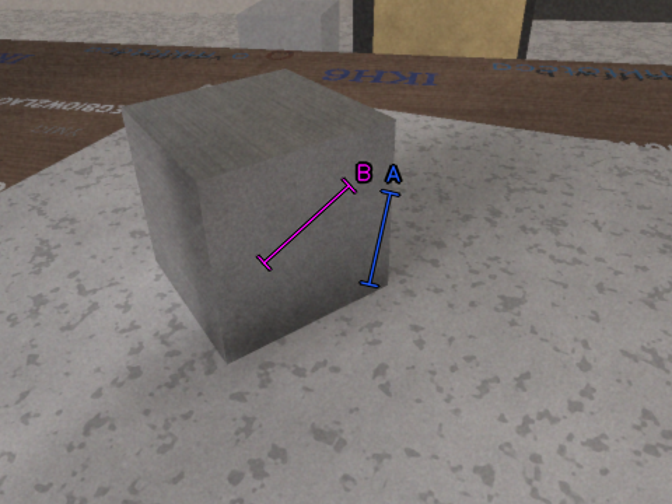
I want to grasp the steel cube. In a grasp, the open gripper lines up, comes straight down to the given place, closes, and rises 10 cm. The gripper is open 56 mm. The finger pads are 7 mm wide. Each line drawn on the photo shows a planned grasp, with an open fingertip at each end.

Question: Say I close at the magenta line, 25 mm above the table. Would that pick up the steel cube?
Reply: No.
